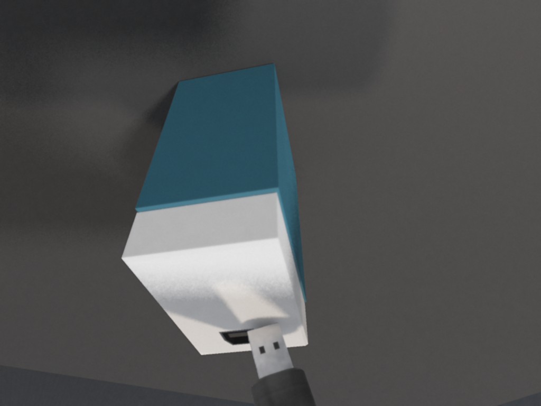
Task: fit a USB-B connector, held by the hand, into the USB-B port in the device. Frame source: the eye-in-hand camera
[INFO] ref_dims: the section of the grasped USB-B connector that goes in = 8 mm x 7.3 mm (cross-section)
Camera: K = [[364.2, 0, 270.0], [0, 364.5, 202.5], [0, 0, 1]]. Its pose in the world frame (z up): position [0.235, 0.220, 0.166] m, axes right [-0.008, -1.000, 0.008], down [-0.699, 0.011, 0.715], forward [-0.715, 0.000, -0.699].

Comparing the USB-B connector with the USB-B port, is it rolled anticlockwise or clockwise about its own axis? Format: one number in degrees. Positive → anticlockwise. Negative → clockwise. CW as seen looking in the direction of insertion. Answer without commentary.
-9

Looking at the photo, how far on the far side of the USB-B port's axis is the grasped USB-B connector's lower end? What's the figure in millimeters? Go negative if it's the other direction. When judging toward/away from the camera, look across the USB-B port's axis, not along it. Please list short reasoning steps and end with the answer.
Tip at (263,332), USB-B port at (240,337)
Gap along the axis ≈ 1.3 mm
Pushed straight in, it lands at (263,328)
Its miss has a component of 9.5 px nearer to the camera
Scale that way ≈ 1.69 px/mm
Offset = 9.5 / 1.69 = 5.6 mm
=> -5.6

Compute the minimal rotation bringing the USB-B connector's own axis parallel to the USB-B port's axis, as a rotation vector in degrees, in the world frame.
[-16, -1, 0]

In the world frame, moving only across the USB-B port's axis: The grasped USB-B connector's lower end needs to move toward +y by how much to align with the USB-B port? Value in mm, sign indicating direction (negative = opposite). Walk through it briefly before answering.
Move to the right ≈ -6.0 mm, along [-0.06, -1.00, 0.00]
Move further from the camera ≈ 5.6 mm, along [-1.00, 0.06, 0.00]
y: -6.0 × -1.0 + 5.6 × 0.06 = 6.3 mm
=> 6.3

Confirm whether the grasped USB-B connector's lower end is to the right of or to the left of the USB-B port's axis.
Right

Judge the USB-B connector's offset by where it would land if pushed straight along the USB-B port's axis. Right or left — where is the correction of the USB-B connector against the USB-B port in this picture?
Left

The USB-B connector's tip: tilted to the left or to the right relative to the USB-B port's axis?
Left

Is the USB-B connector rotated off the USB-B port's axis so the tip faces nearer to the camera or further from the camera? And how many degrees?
2° further

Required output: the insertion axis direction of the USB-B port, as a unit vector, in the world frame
[0.00, 0.00, -1.00]

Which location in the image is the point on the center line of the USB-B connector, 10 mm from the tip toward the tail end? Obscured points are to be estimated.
(274,371)

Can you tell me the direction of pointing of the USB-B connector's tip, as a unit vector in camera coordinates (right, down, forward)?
[-0.29, -0.67, 0.69]
